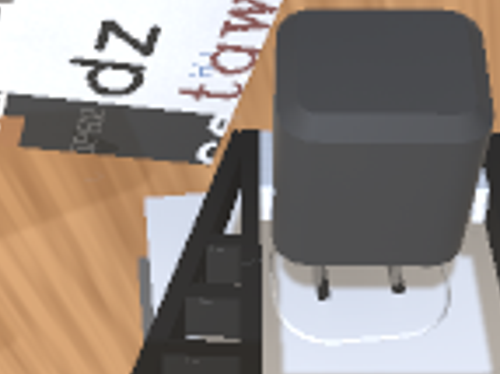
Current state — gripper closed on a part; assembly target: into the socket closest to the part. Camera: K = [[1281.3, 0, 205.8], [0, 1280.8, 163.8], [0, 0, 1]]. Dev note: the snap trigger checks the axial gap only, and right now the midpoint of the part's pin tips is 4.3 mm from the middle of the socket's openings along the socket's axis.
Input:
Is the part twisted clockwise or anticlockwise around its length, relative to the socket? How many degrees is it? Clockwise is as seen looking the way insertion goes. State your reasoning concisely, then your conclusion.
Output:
Across its tip, its midline runs from [312, 269] to [397, 270]
Matched to the socket, that would run from [312, 274] to [396, 266]
So it's rolled about 7° clockwise
So: clockwise, 7°
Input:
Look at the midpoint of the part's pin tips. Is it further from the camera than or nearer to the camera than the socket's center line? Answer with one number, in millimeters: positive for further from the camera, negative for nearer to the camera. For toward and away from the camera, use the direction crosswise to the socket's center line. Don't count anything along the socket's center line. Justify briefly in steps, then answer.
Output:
Tip at [354, 270], socket at [358, 278]
Gap along the axis ≈ 4.3 mm
Pushed straight in, it lands at [352, 284]
Its miss has a component of 6.2 px nearer to the camera
Scale that way ≈ 4.97 px/mm
Offset = 6.2 / 4.97 = 1.2 mm
So: -1.2
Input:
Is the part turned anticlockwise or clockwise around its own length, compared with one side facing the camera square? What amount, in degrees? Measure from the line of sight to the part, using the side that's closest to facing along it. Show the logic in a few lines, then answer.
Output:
Across its tip, its midline runs from [312, 269] to [397, 270]
Square to the camera, that would run from [312, 264] to [397, 276]
So it's rolled about 9° anticlockwise
So: anticlockwise, 9°
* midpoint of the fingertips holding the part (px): [365, 147]
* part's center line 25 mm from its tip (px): [367, 181]
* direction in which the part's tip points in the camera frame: [0.02, 0.60, 0.80]
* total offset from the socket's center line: 1.5 mm
